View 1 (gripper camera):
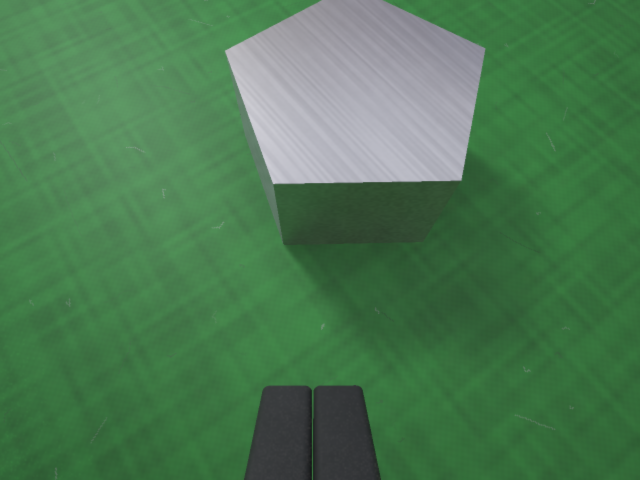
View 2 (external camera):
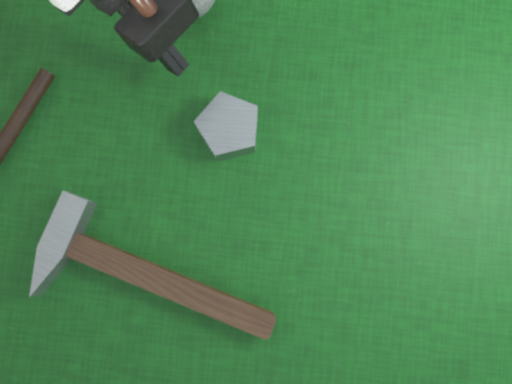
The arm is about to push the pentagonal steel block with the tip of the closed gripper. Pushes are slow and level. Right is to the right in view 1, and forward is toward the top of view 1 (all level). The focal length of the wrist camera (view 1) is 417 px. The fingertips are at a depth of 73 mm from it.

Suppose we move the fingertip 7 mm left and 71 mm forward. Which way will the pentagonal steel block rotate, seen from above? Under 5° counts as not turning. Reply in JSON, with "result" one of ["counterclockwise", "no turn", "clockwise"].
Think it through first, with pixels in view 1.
The push goes from (312, 442) to (285, 113).
In view 1, it goes mostly up.
The center of mass is at (352, 127). Projected to the push's height, it's at (357, 96).
The push's line passes left of the center of mass.
Pushing up, left of the center of mass, turns it clockwise.
Answer: {"result": "clockwise"}
